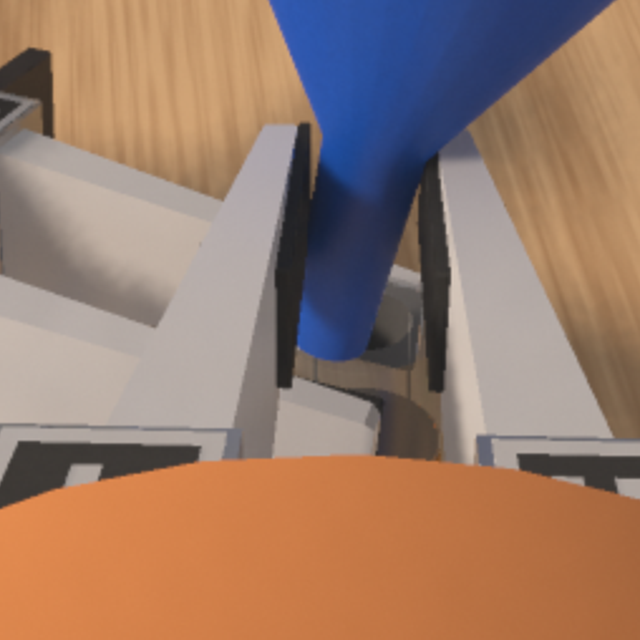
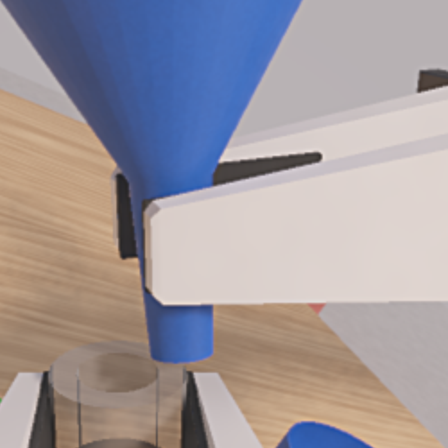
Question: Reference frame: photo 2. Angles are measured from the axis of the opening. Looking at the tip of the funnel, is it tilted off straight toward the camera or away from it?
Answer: Toward

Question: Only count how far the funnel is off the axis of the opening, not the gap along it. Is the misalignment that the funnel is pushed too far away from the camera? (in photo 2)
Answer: No

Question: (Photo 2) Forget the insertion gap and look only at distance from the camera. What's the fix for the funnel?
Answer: Move it away from the camera.

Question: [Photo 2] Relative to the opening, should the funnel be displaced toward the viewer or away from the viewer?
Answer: Away from the viewer

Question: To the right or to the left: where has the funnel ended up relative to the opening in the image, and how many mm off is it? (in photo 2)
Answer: To the right, 11.2 mm

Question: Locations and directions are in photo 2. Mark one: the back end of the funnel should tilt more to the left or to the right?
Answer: right

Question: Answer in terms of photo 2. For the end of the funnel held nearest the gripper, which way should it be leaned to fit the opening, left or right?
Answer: right
